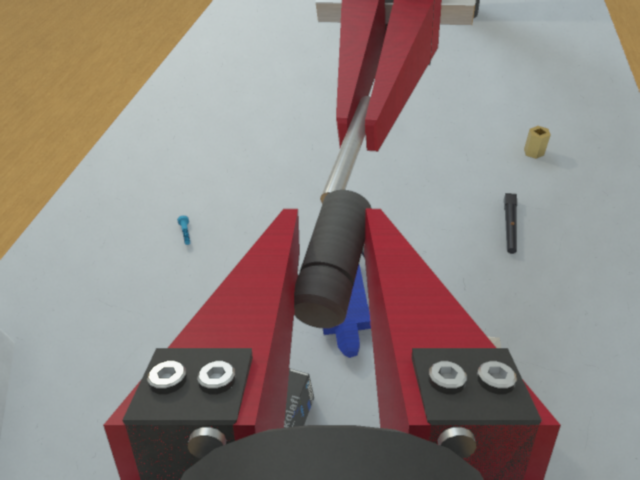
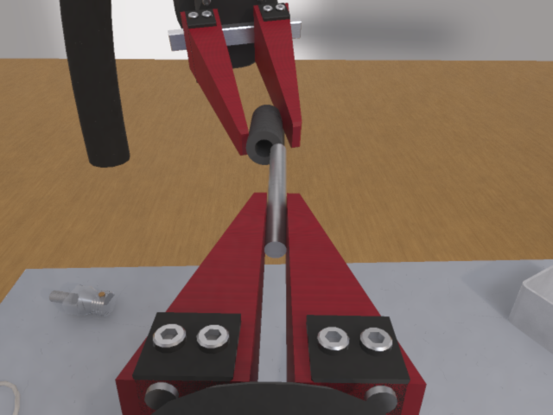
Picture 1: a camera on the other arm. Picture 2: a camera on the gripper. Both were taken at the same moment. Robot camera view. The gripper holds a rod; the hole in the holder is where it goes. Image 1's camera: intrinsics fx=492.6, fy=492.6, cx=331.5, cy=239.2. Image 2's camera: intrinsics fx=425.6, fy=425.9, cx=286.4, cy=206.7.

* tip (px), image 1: [330, 200]
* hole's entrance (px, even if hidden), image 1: [347, 207]
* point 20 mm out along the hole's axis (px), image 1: [358, 170]
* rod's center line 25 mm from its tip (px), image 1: [345, 161]
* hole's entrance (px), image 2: [264, 148]
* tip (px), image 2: [278, 150]
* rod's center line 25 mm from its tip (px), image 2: [277, 178]
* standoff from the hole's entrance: 3 mm
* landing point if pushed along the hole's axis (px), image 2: [278, 148]
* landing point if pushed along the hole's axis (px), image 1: [328, 205]

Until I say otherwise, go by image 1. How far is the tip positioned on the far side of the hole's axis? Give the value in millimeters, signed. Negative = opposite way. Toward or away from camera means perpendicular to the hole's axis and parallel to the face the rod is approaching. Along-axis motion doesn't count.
2

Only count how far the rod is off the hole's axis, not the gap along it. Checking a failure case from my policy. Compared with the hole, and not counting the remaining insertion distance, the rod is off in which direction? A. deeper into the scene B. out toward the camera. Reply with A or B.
A

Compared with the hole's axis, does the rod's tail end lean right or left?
right

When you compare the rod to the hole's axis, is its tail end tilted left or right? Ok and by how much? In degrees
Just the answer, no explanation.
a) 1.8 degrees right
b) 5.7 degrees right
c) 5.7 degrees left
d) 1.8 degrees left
a

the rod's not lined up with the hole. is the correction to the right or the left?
to the right

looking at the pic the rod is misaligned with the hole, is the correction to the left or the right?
to the right

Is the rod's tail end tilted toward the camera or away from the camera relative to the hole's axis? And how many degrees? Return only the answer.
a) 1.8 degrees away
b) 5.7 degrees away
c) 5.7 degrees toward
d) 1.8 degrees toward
b
